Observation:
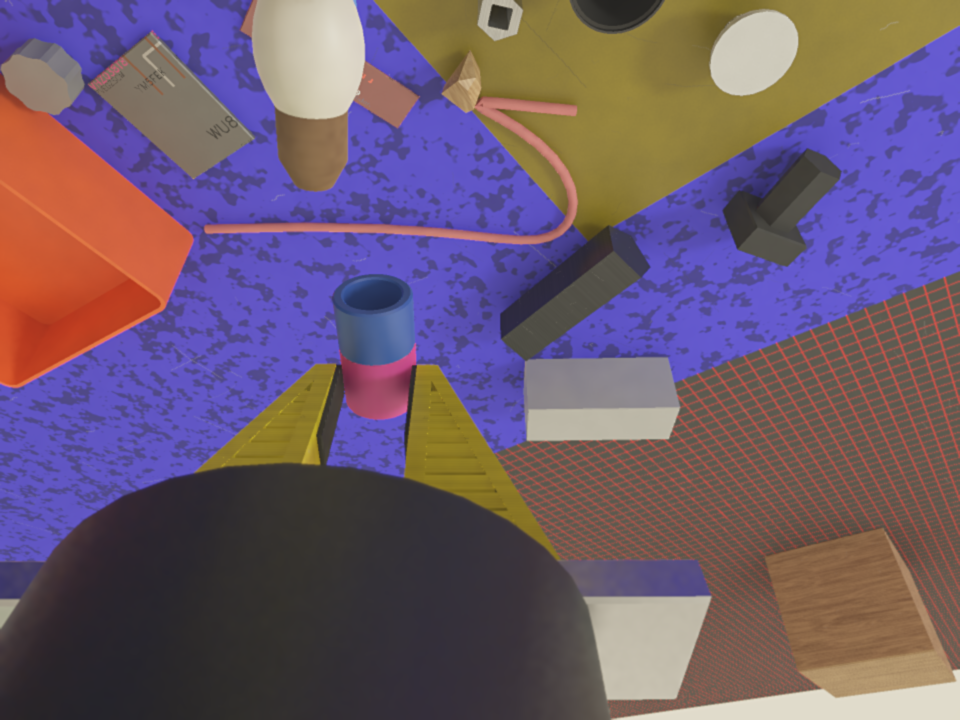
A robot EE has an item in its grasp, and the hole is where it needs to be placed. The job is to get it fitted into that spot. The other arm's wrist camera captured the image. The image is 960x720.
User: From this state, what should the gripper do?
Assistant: Swing the item's tail end 5.6° left and 4.1° to the far side, pivoting on its leading end. Shift the item 7 mm right and 1 mm to the far side. Then guide it straight in.

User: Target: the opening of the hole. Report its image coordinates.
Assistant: (372, 293)

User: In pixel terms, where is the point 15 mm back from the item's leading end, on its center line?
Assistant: (310, 80)

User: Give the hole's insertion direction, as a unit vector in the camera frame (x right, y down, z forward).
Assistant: [-0.02, 0.79, 0.62]

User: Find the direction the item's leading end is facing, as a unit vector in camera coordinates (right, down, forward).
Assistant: [-0.13, 0.75, 0.65]

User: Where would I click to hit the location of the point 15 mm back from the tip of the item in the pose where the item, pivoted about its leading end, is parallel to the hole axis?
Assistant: (299, 78)

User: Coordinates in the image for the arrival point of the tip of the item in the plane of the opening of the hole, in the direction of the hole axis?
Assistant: (330, 300)

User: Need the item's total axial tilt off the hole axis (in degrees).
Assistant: 6.9
